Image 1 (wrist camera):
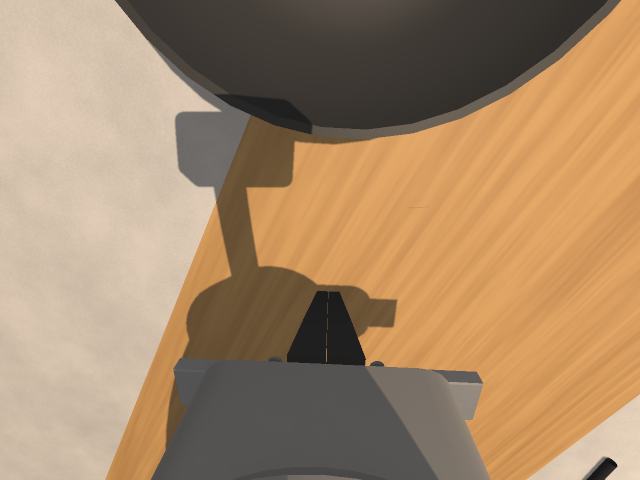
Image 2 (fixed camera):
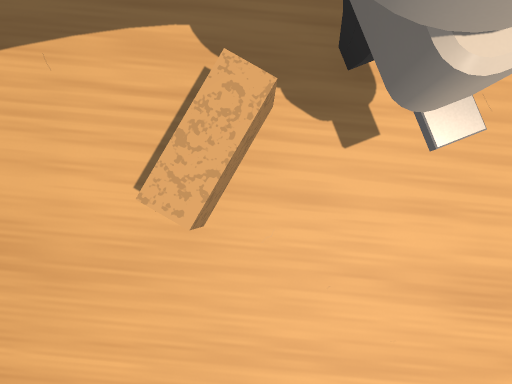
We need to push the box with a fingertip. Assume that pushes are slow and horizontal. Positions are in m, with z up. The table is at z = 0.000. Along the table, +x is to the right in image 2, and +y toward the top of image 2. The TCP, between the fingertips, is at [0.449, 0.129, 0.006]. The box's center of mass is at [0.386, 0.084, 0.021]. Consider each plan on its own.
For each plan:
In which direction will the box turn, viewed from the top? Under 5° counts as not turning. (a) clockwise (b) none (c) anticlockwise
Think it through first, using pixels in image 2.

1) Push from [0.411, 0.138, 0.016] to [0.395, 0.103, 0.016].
Center of mass: [212, 147]
Path: [273, 26] to [234, 105]
The line of the push goes through the center of mass.
That leaves almost no lever to turn it.
Answer: b

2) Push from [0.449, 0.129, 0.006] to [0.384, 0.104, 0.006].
Center of mass: [212, 147]
Path: [355, 54] to [212, 110]
Looking along the push, its line passes 0.019 m right of the center of mass.
Pushing on the right turns it counterclockwise.
Answer: c
